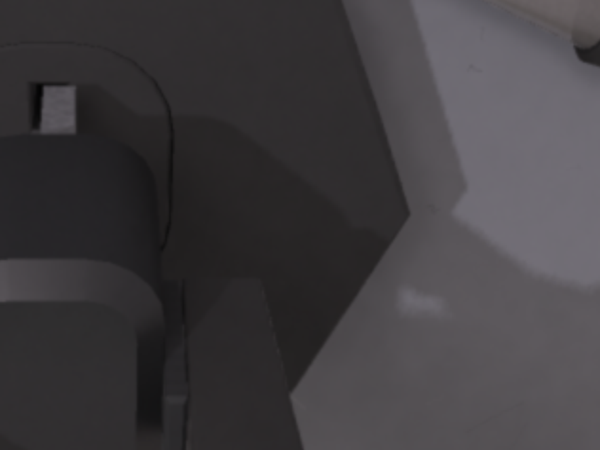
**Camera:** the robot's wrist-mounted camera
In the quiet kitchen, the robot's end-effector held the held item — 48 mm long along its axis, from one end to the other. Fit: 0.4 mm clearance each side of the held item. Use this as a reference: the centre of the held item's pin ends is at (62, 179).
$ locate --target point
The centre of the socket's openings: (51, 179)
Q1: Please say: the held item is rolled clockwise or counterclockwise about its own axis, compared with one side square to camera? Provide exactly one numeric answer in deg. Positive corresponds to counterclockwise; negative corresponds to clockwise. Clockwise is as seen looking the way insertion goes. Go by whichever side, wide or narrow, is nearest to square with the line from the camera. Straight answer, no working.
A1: +3
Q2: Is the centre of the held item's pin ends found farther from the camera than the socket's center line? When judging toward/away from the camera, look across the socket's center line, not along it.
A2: no
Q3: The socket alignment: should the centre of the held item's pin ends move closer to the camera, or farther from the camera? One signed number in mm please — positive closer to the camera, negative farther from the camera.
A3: -2.9
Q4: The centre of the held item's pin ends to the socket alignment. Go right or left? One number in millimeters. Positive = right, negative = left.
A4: -1.4
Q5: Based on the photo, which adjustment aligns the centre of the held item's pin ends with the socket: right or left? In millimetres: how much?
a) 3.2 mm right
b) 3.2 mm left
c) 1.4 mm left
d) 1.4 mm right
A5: c
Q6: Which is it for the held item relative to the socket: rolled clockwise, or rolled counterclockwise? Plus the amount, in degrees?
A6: 0°
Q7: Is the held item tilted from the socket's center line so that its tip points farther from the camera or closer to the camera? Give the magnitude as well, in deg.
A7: 0°
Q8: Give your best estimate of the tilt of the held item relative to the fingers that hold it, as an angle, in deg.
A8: 1°
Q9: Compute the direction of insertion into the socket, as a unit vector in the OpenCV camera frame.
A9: [0.00, -0.62, 0.78]
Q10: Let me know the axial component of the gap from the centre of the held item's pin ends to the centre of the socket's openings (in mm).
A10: 4.5 mm
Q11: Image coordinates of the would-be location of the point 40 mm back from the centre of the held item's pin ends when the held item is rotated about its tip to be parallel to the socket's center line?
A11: (51, 377)
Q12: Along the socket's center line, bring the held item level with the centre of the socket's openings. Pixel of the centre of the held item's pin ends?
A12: (63, 161)
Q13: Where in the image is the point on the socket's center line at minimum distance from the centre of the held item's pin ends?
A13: (50, 197)
